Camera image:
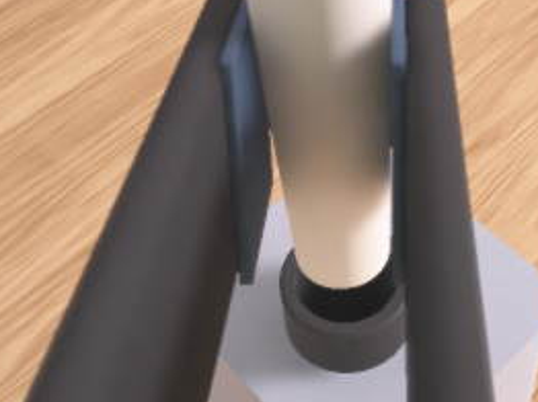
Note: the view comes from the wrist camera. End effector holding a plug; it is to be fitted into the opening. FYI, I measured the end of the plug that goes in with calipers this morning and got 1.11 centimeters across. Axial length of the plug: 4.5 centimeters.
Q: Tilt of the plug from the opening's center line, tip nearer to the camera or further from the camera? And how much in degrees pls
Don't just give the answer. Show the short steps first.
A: Tip at [342, 248]
30 mm back along its center line: [323, 39]
If it were straight, that would be at [328, 49]
The difference has a component of 9.8 px further from the camera
At about 8.5 px/mm, that's 9.8 / 8.5 = 1.2 mm
Its back end leans asin(1.2 / 30) = 2° that way, so its tip points nearer to the camera
So: 2° nearer
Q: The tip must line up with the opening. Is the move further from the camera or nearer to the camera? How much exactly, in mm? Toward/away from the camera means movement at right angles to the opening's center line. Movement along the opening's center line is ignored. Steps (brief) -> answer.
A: Tip at [342, 248], opening at [346, 276]
Gap along the axis ≈ 9.8 mm
Pushed straight in, it lands at [345, 296]
Its miss has a component of 20.1 px nearer to the camera
Scale that way ≈ 7.67 px/mm
Offset = 20.1 / 7.67 = 2.6 mm
So: 2.6 mm further
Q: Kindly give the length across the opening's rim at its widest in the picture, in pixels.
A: 104
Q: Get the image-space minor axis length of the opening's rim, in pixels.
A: 90
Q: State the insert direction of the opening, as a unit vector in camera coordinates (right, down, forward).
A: [0.00, 0.67, 0.74]
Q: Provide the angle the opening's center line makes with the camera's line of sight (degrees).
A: 32
